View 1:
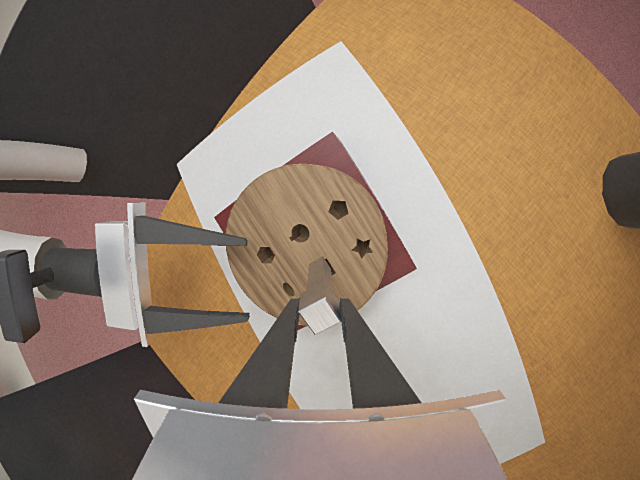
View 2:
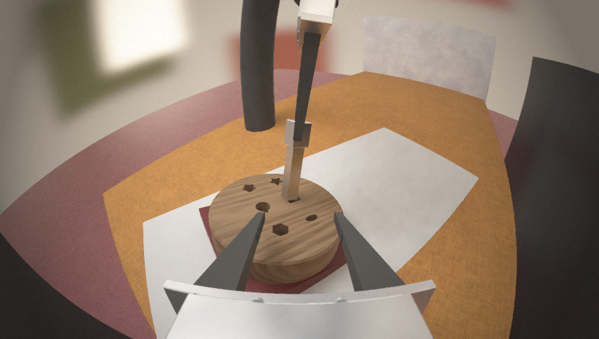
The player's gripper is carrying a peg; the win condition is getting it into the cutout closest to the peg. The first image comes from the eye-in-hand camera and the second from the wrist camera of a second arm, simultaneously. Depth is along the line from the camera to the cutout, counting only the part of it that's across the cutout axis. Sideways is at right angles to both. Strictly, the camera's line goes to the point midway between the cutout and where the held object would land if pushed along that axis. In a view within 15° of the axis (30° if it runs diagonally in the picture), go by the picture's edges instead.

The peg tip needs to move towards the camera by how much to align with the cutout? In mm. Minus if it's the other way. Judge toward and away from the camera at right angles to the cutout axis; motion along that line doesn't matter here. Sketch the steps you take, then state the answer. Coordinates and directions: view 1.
View 1: tip at (320, 266), cutout at (323, 269)
View 2: tip at (289, 197), cutout at (292, 197)
Let g be the gap along the axis, d the offset away from view 1's camera, and s the offset to the right in view 1
s ≈ -4.3 mm
In view 1 it looks -1.1 mm out along the axis: 0.36 g + 0.93 d + 0.02 s = -1.1
In view 2 it looks -0.4 mm out along the axis: 0.8 g - 0.27 d + 0.53 s = -0.4
Solving: g = 1.8 mm, d = -1.8 mm
=> -1.8
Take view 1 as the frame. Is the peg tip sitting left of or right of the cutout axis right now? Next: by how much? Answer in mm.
left, 4.3 mm
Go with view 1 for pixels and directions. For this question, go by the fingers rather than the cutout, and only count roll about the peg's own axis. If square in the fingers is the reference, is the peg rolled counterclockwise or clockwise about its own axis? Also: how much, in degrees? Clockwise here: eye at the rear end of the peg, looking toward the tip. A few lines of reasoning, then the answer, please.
Across its tip, its midline runs from (313, 269) to (326, 262)
Square in the fingers, that would run from (312, 266) to (327, 266)
So it's rolled about 31° counterclockwise
=> counterclockwise, 31°
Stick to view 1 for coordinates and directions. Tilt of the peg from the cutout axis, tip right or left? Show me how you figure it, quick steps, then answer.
Tip at (320, 266)
50 mm back along its center line: (320, 292)
If it were straight, that would be at (305, 289)
The difference has a component of 14.1 px right
At about 1.53 px/mm, that's 14.1 / 1.53 = 9.2 mm
Its rear end leans asin(9.2 / 50) = 11° that way, so its tip points left
=> left
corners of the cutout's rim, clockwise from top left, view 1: (311, 266), (326, 258), (336, 273), (321, 281)
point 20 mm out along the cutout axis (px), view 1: (319, 278)
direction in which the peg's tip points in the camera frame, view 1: [0.00, -0.26, 0.97]
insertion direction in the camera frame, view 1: [0.19, -0.22, 0.96]
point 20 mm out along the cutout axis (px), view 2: (293, 182)
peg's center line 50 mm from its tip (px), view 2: (294, 153)
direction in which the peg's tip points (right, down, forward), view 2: [-0.13, 0.94, 0.31]
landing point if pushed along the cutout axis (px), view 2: (288, 199)
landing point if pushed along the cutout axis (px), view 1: (320, 265)
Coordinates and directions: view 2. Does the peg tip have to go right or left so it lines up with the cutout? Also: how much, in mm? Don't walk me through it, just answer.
right, 3.5 mm
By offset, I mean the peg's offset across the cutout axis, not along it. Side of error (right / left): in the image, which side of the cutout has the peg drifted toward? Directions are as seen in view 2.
Left
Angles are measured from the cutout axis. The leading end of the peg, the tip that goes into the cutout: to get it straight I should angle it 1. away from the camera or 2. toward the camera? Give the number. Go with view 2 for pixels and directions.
1
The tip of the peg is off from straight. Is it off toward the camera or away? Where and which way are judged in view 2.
toward
